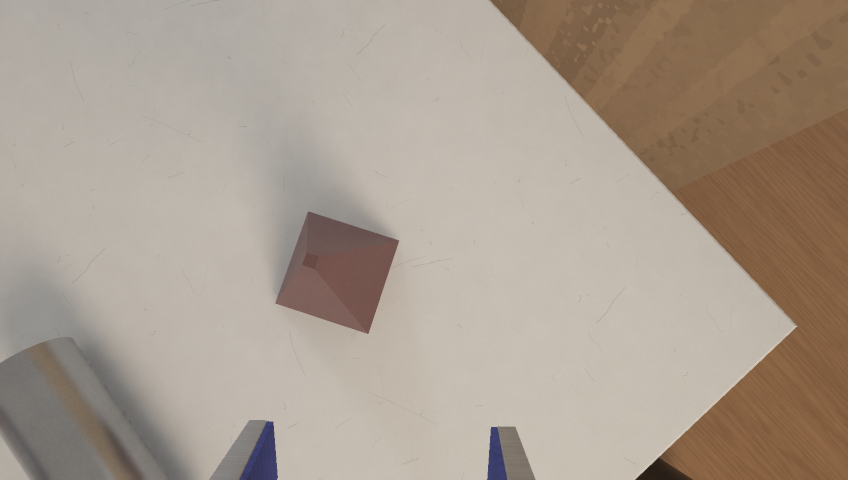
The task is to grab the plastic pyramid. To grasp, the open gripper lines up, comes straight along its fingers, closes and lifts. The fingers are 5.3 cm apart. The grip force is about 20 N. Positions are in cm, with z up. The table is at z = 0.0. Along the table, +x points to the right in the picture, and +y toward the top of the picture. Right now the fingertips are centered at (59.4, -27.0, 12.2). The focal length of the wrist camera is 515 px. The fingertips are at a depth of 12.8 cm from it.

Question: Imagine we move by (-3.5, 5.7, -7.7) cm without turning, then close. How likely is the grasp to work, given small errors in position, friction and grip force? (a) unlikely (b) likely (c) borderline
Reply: b

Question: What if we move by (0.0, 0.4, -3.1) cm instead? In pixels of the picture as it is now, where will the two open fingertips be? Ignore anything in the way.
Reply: (305, 410) and (476, 414)

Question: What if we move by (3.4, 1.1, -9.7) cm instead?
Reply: (417, 363) and (537, 366)

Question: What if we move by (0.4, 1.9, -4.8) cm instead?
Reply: (328, 353) and (481, 357)
